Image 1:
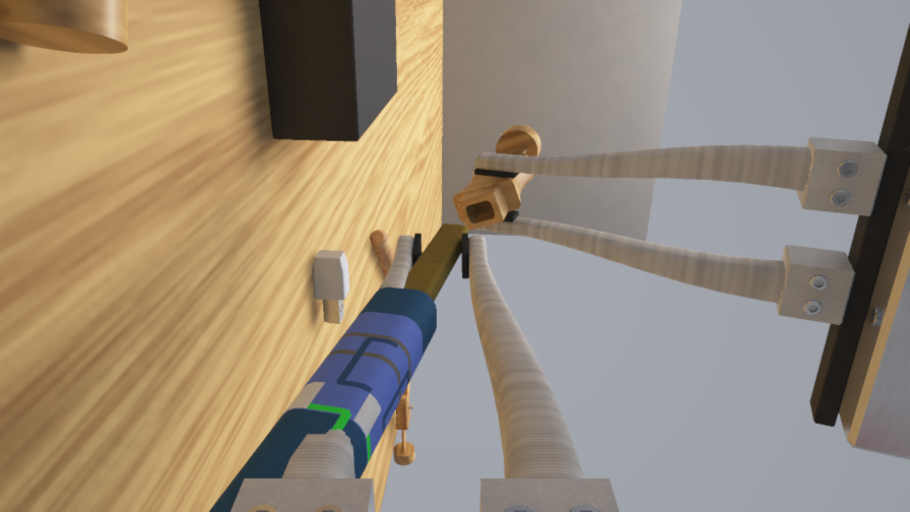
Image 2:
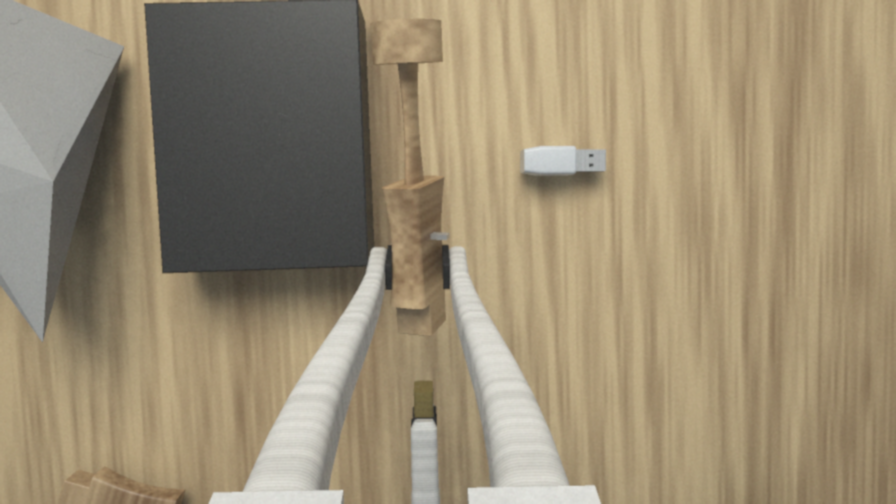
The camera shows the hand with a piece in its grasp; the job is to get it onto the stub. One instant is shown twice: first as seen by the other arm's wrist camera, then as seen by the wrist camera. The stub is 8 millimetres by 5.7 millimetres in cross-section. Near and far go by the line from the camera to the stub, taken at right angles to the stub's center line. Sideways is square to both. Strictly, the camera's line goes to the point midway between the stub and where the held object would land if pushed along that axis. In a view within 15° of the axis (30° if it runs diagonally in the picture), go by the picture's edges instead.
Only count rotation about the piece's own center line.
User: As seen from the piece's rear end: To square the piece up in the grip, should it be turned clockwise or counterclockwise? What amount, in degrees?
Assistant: 21° counterclockwise
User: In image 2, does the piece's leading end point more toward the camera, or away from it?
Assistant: away
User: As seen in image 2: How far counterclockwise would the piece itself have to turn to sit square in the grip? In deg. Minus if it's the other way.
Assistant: 21
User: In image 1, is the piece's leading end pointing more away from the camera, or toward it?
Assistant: toward
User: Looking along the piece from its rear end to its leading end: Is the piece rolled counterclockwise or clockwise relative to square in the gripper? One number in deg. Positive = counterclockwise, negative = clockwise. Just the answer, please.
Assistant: -21
